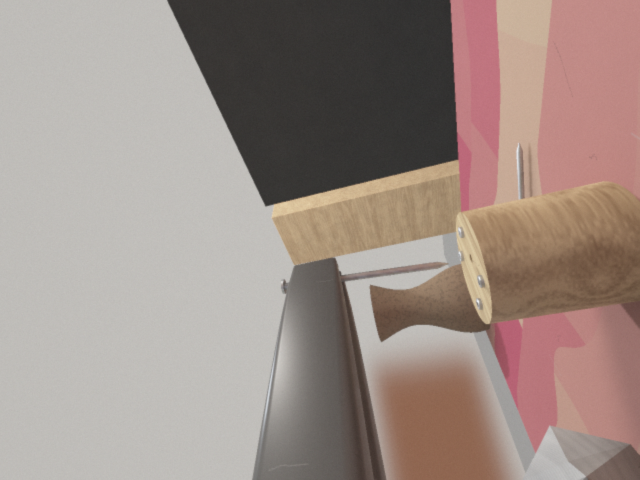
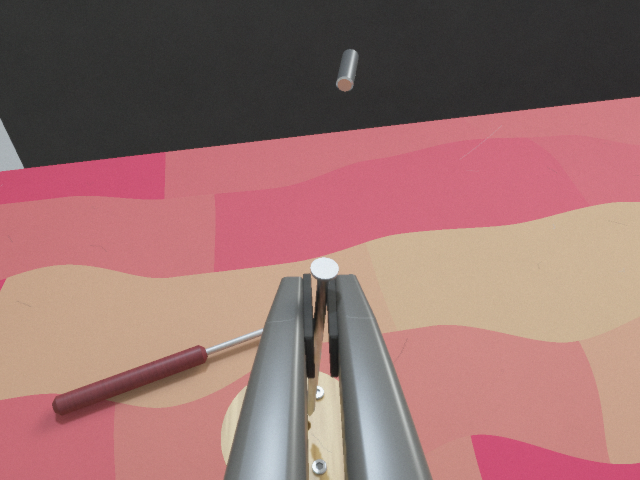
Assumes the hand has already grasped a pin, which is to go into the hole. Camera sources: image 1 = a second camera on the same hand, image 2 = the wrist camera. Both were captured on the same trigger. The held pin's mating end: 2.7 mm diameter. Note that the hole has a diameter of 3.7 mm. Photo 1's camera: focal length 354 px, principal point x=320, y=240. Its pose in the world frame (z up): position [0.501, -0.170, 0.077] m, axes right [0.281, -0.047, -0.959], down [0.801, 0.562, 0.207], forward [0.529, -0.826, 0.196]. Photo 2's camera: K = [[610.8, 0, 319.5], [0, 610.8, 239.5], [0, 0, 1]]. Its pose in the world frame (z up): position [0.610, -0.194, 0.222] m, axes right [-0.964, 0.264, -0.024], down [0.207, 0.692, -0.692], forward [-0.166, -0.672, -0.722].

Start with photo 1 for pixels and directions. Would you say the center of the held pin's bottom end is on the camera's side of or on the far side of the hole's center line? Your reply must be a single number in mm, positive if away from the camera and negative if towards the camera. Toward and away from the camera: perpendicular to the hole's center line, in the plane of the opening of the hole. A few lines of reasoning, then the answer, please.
Photo 1: tip at x=448, y=263, hole at x=470, y=259
Photo 2: tip at x=309, y=416, hole at x=304, y=425
Let g be the gap along the axis, d the offset away from photo 1's camera, and s the offset downward in photo 1
s ≈ 0.1 mm
In photo 1 it looks 8.1 mm out along the axis: 0.98 g + 0.19 d = 8.1
In photo 2 it looks 1.7 mm across the axis (right is positive): -0.76 d - 0.65 s = 1.7
Solving: g = 8.7 mm, d = -2.3 mm
Answer: -2.3
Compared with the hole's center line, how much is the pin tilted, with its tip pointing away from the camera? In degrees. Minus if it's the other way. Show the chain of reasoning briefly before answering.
Tip at x=448, y=263
50 mm back along its center line: x=320, y=281
If it were straight, that would be at x=322, y=287
The difference has a component of 1.9 px towards the camera
At about 0.53 px/mm, that's 1.9 / 0.53 = 3.6 mm
Its tail end leans asin(3.6 / 50) = 4° that way, so its tip points away from the camera
Answer: 4
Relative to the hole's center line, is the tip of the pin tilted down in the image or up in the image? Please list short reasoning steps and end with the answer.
Tip at x=448, y=263
50 mm back along its center line: x=320, y=281
If it were straight, that would be at x=322, y=287
The difference has a component of 6.1 px up in the image
At about 2.49 px/mm, that's 6.1 / 2.49 = 2.4 mm
Its tail end leans asin(2.4 / 50) = 3° that way, so its tip points down in the image
Answer: down
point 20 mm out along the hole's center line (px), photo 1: x=418, y=269
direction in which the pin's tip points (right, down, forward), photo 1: [0.98, -0.15, -0.13]
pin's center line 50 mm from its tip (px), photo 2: x=320, y=311
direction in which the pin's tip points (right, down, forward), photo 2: [-0.06, 0.69, 0.72]
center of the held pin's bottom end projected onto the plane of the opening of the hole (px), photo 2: x=310, y=429
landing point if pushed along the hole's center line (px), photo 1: x=472, y=259
